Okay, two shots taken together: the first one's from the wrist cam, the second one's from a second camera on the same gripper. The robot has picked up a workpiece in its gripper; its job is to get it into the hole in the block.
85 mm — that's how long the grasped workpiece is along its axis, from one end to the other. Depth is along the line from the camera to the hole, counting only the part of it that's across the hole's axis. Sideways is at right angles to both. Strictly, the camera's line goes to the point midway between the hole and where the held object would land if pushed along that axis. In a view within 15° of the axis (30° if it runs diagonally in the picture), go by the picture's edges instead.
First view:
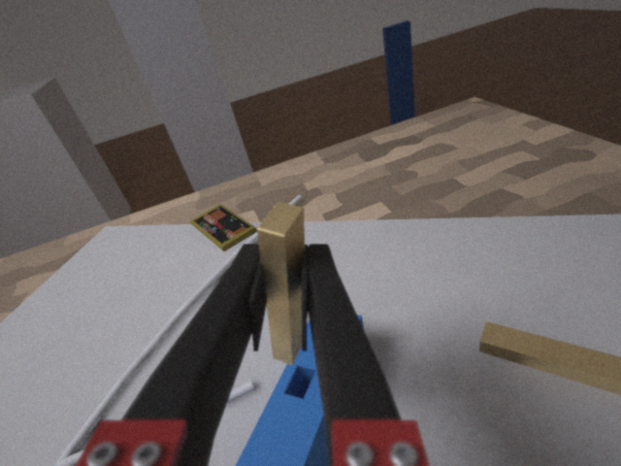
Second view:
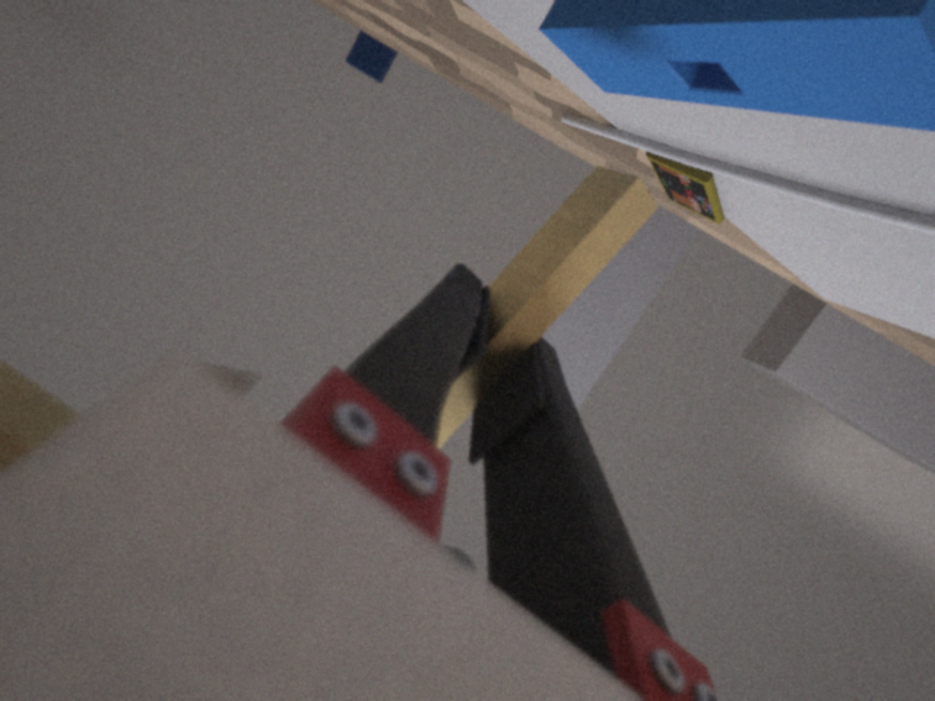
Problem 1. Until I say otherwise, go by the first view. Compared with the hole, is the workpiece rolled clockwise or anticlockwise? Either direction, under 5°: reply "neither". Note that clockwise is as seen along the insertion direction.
neither
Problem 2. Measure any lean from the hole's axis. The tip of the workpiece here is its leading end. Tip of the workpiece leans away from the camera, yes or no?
Yes
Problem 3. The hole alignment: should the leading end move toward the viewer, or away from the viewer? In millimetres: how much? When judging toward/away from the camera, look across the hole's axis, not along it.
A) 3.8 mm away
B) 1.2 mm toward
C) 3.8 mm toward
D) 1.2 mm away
D
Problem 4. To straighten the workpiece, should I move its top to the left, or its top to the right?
Top to the left
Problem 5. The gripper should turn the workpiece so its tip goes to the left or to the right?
So the tip goes to the right.
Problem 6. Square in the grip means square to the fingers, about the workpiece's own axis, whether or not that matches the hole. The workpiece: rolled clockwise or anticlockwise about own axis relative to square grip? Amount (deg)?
clockwise, 22°
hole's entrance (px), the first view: (300, 381)
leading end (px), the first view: (289, 348)
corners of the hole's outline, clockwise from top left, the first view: (297, 365), (315, 369), (303, 398), (284, 392)
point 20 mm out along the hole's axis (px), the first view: (291, 359)
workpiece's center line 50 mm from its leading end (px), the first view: (285, 282)
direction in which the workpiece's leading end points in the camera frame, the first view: [0.00, 0.75, 0.67]
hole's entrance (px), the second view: (702, 77)
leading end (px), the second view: (627, 185)
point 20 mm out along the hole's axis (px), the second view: (654, 151)
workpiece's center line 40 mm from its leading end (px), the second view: (520, 303)
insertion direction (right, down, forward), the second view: [0.51, -0.84, -0.19]
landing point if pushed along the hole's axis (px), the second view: (698, 73)
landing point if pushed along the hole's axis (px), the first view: (303, 381)
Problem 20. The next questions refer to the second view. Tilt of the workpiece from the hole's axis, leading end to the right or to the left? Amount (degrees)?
right, 10°
